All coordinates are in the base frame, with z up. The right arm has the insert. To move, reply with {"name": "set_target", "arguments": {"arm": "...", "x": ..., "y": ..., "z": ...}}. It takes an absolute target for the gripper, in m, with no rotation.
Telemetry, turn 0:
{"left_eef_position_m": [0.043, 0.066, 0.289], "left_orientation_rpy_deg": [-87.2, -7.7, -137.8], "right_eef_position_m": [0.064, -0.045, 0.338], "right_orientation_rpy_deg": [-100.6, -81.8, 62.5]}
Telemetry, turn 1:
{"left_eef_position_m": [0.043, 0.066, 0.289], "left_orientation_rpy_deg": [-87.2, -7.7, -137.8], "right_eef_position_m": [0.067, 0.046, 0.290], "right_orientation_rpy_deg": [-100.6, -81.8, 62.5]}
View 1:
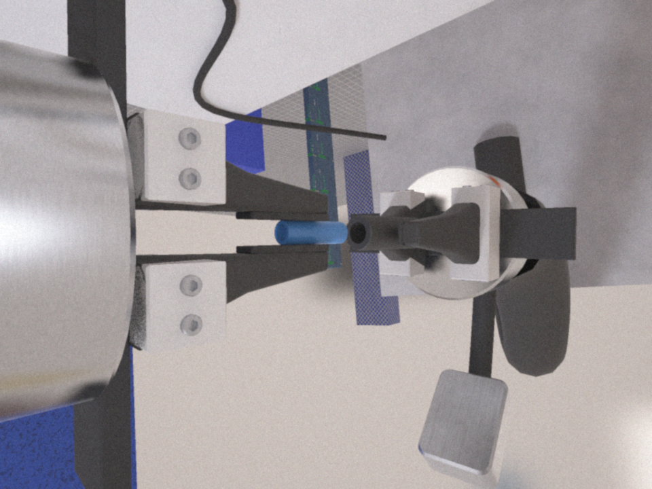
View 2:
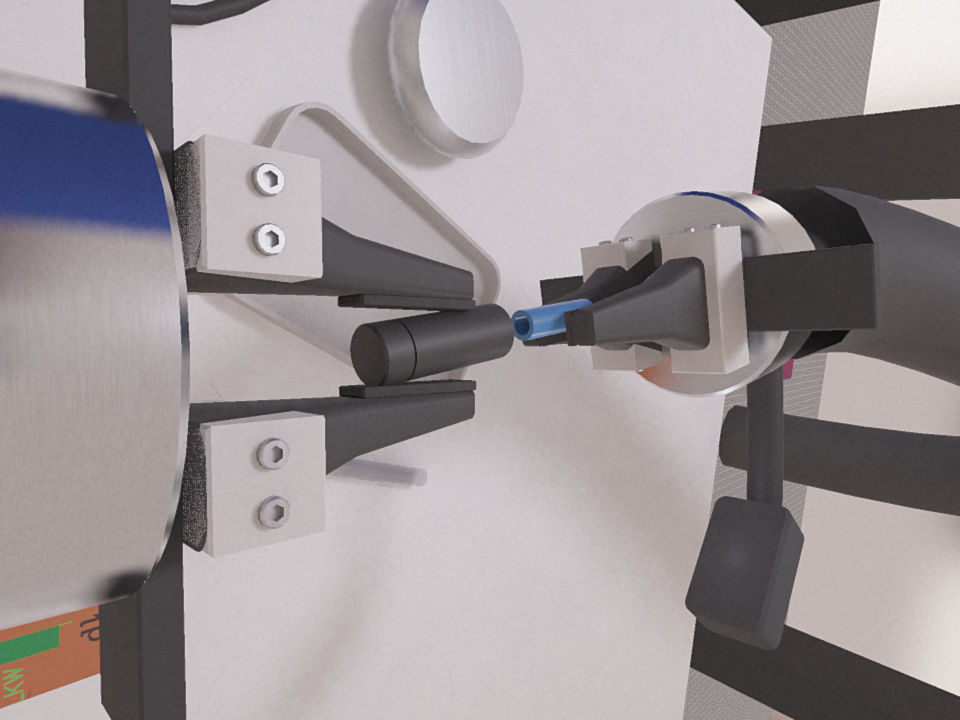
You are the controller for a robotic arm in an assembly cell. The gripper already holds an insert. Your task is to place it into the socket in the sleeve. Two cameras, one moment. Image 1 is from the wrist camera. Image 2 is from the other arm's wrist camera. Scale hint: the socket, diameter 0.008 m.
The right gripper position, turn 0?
[0.064, -0.045, 0.338]
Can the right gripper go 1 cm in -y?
{"name": "set_target", "arguments": {"arm": "right", "x": 0.067, "y": 0.036, "z": 0.290}}
